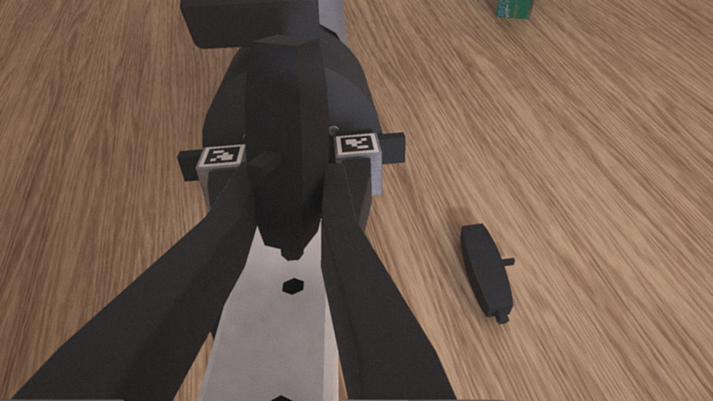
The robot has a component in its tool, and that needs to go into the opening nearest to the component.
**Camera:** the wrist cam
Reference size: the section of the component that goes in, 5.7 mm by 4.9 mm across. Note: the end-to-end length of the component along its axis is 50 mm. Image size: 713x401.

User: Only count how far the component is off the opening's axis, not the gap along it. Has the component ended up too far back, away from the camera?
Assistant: Yes
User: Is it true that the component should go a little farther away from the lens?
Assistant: No
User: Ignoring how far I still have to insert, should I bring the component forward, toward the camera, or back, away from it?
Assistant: I should bring it forward.
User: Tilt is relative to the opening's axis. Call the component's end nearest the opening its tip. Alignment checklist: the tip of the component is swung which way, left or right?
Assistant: left
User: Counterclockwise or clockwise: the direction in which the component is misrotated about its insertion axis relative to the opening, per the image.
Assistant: clockwise
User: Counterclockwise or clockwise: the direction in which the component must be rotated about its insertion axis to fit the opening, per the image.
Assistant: counterclockwise
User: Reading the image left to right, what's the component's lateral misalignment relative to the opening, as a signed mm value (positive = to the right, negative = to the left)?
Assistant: +1.1 mm
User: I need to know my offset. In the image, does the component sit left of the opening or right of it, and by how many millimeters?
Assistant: Right of it, 1.1 mm
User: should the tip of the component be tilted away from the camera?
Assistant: yes
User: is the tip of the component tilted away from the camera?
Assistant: no
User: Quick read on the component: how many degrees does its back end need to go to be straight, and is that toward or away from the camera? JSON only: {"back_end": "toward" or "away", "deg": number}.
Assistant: {"back_end": "toward", "deg": 3.6}
